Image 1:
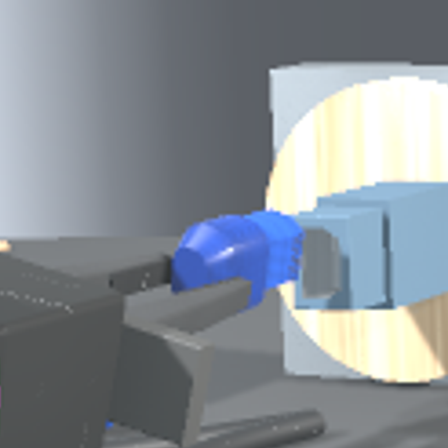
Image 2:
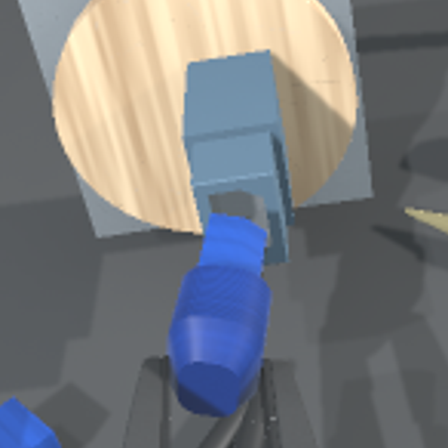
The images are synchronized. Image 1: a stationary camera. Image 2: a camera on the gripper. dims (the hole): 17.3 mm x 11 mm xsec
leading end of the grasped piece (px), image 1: [284, 248]
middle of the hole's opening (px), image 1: [320, 263]
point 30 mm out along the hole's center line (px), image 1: [256, 282]
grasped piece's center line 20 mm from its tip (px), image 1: [229, 265]
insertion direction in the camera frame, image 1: [0.46, -0.25, 0.85]
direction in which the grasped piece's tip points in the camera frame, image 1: [0.59, -0.29, 0.75]
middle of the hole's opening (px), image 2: [241, 225]
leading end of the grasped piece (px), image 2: [236, 250]
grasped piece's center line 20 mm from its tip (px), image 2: [220, 327]
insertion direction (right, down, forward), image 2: [0.04, -0.69, 0.72]
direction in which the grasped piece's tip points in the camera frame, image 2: [0.18, -0.74, 0.65]
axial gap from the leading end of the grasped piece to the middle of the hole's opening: 16.0 mm
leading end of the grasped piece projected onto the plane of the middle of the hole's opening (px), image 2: [235, 202]
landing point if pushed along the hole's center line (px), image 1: [318, 239]
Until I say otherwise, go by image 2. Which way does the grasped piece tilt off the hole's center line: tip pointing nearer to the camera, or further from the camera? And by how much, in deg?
5 degrees nearer
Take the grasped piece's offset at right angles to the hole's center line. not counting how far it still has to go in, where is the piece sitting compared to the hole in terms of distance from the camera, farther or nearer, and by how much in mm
nearer, 5.8 mm
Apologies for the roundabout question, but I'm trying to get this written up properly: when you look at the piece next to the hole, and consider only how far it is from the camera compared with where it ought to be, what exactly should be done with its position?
Move it farther from the camera
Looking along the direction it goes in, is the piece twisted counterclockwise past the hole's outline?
No.
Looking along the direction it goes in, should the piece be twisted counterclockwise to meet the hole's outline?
Yes.
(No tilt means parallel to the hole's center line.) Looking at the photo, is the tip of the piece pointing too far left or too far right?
It's pointing too far right.
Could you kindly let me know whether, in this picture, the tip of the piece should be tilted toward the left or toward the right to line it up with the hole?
The tip should be tilted toward the left.
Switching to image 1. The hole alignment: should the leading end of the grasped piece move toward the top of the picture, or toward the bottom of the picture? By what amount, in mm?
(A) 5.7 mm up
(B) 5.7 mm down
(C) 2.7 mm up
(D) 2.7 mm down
B
